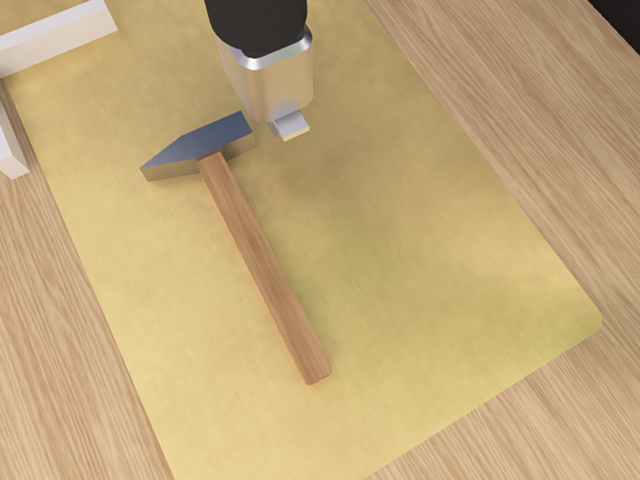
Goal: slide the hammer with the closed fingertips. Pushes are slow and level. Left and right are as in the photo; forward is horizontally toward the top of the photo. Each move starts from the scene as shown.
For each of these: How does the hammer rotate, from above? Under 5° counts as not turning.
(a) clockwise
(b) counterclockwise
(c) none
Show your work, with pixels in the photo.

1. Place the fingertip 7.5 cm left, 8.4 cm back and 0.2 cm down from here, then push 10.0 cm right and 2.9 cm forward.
Center of mass: [213, 160]
Path: [173, 231] to [305, 197]
Looking along the push, its line passes 5.2 cm right of the center of mass.
Pushing on the right turns it counterclockwise.
Answer: b

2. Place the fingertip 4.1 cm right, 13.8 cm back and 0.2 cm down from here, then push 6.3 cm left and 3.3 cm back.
Center of mass: [213, 160]
Path: [325, 301] to [235, 347]
Looking along the push, its line passes 14.4 cm left of the center of mass.
Pushing on the left turns it clockwise.
Answer: a

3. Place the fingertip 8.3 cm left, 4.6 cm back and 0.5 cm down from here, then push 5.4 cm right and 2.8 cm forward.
Center of mass: [213, 160]
Path: [168, 188] to [239, 156]
Looking along the push, its line passes 0.5 cm right of the center of mass.
Pushing on the right turns it counterclockwise.
Answer: b

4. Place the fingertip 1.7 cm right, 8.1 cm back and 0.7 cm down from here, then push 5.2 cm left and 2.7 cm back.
Center of mass: [213, 160]
Path: [295, 230] to [225, 263]
Looking along the push, its line passes 8.3 cm left of the center of mass.
Pushing on the left turns it clockwise.
Answer: a

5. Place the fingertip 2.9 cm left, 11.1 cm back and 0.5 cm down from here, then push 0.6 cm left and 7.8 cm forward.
Center of mass: [213, 160]
Path: [232, 266] to [230, 173]
Looking along the push, its line passes 1.3 cm right of the center of mass.
Pushing on the right turns it counterclockwise.
Answer: b

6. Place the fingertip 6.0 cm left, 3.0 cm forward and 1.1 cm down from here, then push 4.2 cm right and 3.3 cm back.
Center of mass: [213, 160]
Path: [206, 110] to [255, 143]
Looking along the push, its line passes 3.5 cm left of the center of mass.
Pushing on the left turns it clockwise.
Answer: a

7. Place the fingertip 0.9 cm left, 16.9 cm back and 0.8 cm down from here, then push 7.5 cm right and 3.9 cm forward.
Center of mass: [213, 160]
Path: [255, 344] to [358, 291]
Looking along the push, its line passes 14.8 cm right of the center of mass.
Pushing on the right turns it counterclockwise.
Answer: b
